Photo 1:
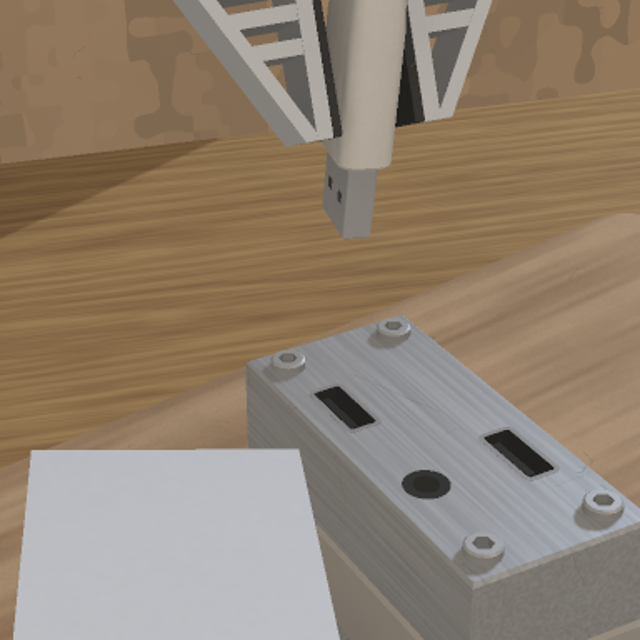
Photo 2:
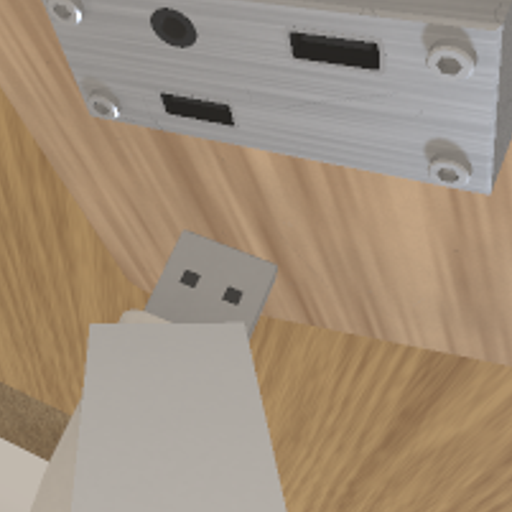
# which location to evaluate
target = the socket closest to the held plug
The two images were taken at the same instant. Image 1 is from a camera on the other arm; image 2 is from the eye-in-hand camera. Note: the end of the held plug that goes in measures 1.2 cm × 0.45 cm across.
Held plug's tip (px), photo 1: (345, 222)
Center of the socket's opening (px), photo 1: (344, 407)
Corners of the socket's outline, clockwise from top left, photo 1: (313, 393), (338, 385), (377, 421), (351, 430)
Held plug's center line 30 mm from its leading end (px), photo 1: (364, 37)
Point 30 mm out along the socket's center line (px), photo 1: (345, 249)
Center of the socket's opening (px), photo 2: (334, 50)
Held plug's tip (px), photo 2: (229, 253)
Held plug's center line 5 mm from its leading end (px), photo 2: (213, 289)
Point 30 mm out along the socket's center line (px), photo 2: (246, 222)
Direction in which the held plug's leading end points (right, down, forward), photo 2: [0.42, -0.84, 0.34]
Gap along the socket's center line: 35 mm
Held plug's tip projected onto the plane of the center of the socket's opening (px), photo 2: (333, 50)
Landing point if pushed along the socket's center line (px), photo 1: (344, 407)
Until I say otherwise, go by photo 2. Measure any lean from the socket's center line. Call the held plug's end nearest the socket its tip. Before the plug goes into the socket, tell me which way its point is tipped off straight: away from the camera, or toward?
Toward
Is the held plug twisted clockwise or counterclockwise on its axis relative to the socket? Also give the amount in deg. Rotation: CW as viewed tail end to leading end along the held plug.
Clockwise, 15 degrees
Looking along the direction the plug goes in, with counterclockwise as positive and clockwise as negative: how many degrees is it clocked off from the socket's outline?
-15°
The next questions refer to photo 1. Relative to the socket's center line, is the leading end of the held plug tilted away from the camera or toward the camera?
Toward
